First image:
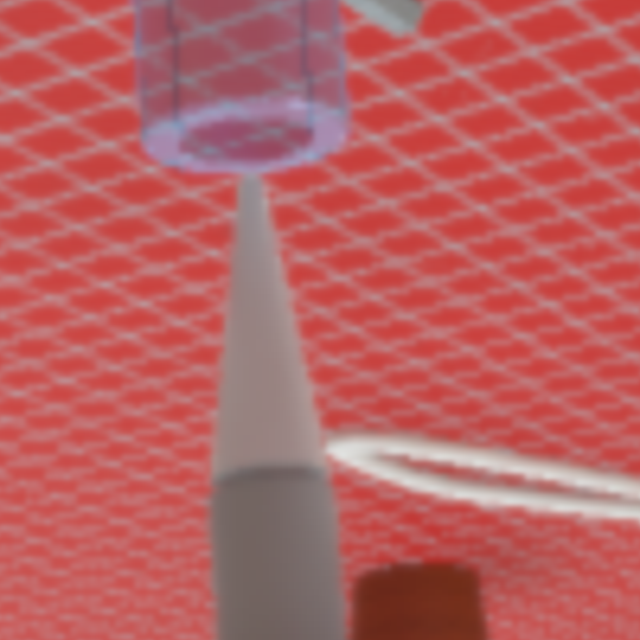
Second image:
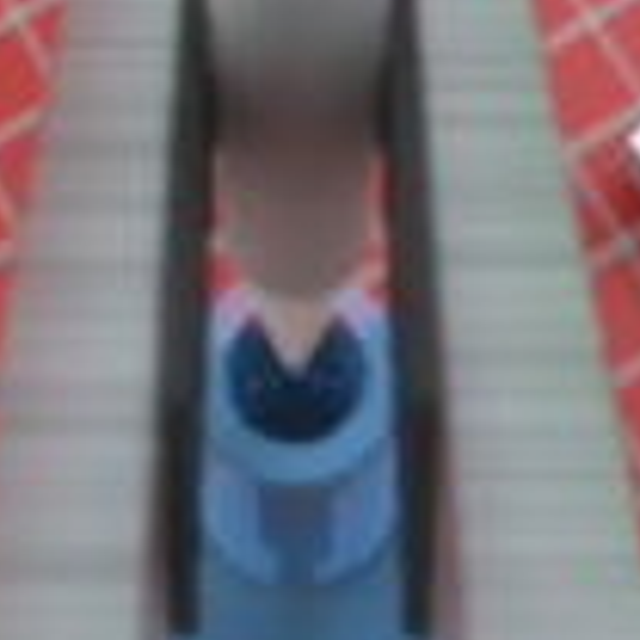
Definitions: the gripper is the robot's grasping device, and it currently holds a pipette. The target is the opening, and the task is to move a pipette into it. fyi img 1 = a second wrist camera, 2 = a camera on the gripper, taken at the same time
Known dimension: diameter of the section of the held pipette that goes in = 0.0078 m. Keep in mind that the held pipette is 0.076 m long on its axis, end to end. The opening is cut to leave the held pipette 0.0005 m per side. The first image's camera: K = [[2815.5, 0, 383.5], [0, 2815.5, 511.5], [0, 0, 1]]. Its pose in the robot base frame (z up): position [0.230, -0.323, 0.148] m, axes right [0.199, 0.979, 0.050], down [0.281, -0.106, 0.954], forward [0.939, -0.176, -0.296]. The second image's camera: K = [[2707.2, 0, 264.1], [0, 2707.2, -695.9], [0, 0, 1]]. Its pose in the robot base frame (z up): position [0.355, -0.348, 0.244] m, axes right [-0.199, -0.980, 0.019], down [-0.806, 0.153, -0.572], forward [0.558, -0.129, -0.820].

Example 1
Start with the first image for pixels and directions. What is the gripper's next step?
It's lined up and straight, so push it straight in.
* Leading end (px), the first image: (250, 180)
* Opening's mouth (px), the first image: (246, 141)
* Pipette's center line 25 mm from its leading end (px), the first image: (275, 554)
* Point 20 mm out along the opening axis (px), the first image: (268, 437)
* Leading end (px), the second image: (294, 354)
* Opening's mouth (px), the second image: (296, 371)
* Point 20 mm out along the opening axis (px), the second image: (295, 250)
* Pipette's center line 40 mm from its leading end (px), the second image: (297, 81)
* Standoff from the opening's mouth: 2.7 mm
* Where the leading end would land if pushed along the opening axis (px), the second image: (294, 369)
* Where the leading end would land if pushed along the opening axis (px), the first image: (247, 141)
